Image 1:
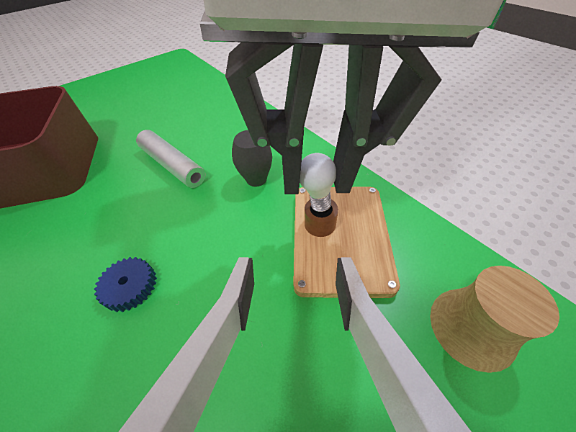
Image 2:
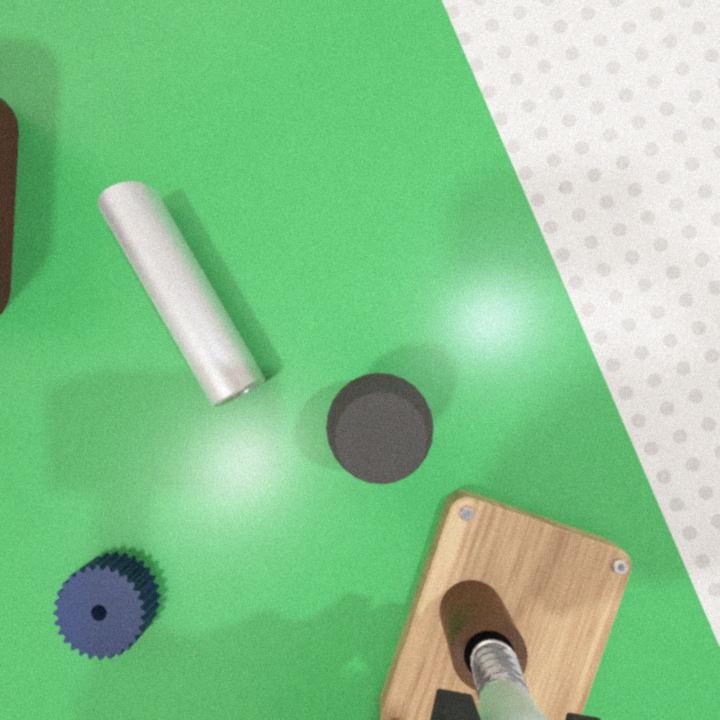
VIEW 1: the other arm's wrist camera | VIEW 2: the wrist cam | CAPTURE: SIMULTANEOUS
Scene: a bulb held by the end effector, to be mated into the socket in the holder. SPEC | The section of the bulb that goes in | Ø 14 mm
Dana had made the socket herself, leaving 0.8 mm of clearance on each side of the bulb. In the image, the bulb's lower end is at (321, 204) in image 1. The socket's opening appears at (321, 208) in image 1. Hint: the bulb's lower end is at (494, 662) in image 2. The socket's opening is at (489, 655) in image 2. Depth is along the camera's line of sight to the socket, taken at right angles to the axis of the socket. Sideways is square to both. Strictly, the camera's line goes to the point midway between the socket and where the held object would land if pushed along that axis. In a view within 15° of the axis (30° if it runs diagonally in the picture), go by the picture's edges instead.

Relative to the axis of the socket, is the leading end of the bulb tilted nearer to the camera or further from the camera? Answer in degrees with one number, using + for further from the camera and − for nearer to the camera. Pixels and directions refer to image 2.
5
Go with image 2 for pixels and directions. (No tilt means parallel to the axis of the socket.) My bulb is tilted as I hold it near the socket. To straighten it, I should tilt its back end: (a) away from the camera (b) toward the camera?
a
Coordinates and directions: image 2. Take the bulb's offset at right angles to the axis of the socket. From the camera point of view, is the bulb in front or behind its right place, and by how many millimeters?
In front, 0.9 mm
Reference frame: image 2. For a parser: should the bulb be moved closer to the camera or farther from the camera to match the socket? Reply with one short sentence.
It should be moved farther from the camera.
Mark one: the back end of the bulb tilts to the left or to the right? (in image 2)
left
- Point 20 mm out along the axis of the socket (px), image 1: (322, 188)
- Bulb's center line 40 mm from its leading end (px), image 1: (314, 159)
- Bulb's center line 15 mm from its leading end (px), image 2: (508, 713)
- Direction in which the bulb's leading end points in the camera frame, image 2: [0.17, 0.04, 0.98]
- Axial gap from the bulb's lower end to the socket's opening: 3.3 mm
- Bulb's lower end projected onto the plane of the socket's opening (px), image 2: (490, 652)
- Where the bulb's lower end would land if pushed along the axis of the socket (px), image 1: (321, 207)
